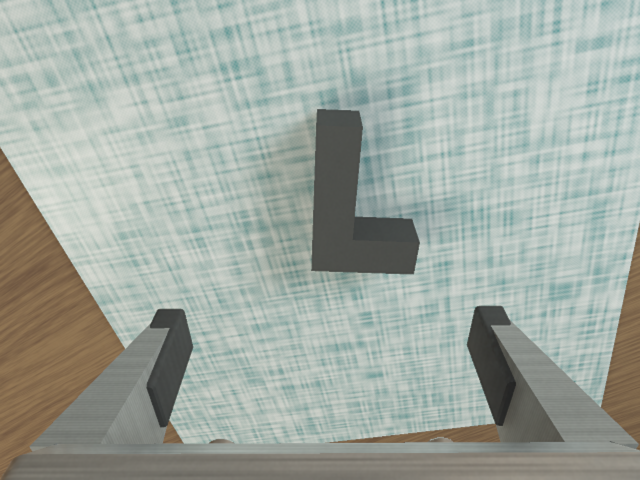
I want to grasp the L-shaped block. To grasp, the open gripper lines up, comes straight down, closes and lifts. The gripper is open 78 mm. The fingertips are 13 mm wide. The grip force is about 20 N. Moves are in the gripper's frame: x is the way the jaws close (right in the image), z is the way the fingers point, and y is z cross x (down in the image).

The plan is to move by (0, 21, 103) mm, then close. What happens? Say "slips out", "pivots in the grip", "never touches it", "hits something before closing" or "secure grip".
secure grip

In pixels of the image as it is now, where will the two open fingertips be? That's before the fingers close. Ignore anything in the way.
(249, 212) and (406, 210)

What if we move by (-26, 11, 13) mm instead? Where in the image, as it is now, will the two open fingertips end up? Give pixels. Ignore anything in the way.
(125, 326) and (371, 324)

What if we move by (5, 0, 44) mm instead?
(234, 242) and (451, 240)

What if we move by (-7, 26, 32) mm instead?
(206, 318) and (416, 316)

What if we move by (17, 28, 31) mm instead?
(270, 324) and (480, 322)
